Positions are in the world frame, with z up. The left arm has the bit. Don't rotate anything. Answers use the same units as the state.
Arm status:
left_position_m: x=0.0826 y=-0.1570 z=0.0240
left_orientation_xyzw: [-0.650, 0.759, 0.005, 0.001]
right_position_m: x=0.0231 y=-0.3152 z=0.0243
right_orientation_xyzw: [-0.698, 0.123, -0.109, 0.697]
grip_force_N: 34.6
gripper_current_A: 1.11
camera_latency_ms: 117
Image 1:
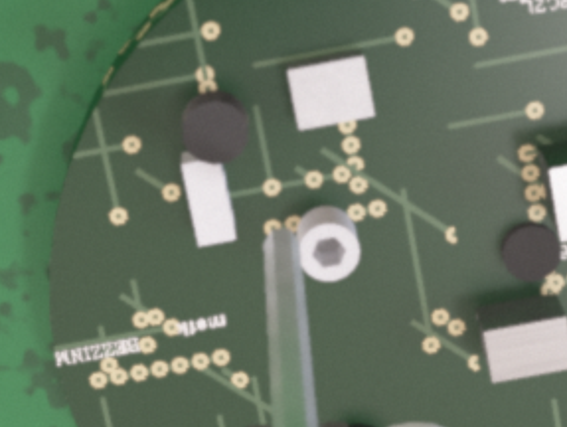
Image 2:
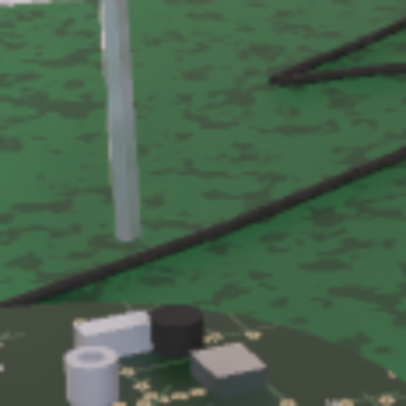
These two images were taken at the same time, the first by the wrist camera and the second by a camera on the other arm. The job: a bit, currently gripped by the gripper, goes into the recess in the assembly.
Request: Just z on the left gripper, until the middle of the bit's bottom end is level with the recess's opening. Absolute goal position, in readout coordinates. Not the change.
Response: x=0.0826 y=-0.1570 z=0.0116
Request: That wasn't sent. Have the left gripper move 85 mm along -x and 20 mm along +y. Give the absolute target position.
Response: x=-0.0024 y=-0.1370 z=0.0240
